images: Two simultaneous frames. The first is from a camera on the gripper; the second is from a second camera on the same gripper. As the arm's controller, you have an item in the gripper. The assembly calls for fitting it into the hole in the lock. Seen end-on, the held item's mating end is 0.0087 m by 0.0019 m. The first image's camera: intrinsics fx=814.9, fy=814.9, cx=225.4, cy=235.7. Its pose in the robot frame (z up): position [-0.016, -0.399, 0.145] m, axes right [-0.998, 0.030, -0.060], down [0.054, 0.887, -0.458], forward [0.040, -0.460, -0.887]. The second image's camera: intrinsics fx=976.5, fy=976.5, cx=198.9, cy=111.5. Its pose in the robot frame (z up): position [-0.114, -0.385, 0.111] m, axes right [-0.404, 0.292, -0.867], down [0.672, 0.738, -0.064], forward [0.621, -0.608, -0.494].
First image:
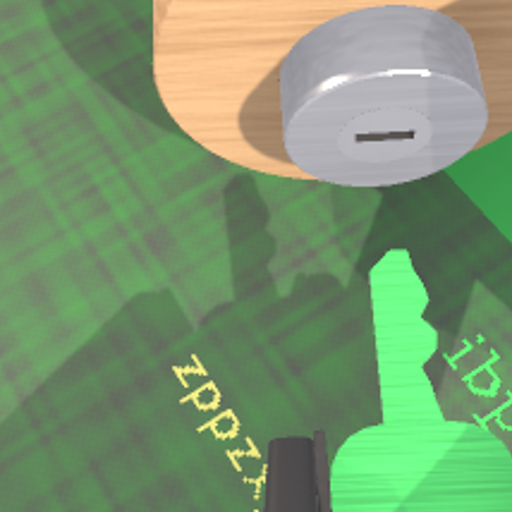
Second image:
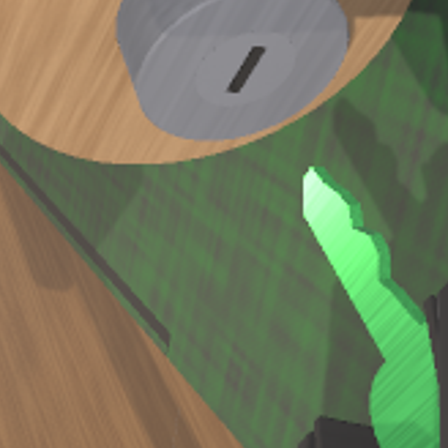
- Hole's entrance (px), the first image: (384, 136)
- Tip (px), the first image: (397, 252)
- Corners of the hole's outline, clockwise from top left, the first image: (355, 133), (415, 130), (413, 138), (354, 142)
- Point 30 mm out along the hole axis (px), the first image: (410, 317)
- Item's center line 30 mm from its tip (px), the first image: (420, 462)
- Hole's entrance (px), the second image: (245, 69)
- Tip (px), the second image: (312, 173)
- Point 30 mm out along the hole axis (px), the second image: (326, 248)
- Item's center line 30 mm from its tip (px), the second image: (434, 382)
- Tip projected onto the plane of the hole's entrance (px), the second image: (265, 71)
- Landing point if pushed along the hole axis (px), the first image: (382, 147)
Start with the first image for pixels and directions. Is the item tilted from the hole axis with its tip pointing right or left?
Right
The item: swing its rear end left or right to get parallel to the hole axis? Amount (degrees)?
Right, 2°
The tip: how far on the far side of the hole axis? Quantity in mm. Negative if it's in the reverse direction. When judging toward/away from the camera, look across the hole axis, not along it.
3.2
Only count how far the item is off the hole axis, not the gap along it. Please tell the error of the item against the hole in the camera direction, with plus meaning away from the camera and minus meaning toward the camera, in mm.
+3.2 mm
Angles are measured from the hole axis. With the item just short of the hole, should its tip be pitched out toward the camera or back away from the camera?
Back away from the camera
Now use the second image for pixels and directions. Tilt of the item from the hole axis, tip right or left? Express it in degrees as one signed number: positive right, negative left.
-5
